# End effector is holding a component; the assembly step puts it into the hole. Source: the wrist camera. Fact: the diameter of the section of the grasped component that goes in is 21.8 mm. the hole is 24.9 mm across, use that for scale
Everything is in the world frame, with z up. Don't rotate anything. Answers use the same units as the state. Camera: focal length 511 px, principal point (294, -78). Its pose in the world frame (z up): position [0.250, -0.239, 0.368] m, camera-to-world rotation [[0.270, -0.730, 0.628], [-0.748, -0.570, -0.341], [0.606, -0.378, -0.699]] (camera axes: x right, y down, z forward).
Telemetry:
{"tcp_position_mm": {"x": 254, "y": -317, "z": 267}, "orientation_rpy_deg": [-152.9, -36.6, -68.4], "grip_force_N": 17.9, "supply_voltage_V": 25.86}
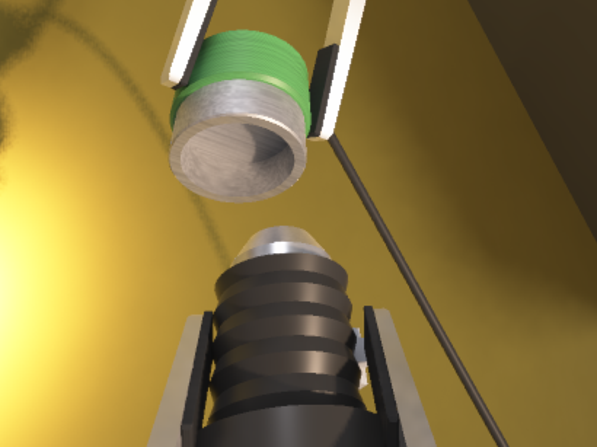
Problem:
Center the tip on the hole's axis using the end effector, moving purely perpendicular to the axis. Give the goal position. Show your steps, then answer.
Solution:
Now at {"x": 254, "y": -317, "z": 267}
Move by {"x": 3, "y": 18, "z": 6}
x: 254 + 3 = 257
y: -317 + 18 = -299
z: 267 + 6 = 273
So: {"x": 257, "y": -299, "z": 273}
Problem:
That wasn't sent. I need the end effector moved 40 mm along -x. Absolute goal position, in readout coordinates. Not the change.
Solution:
{"x": 214, "y": -317, "z": 267}
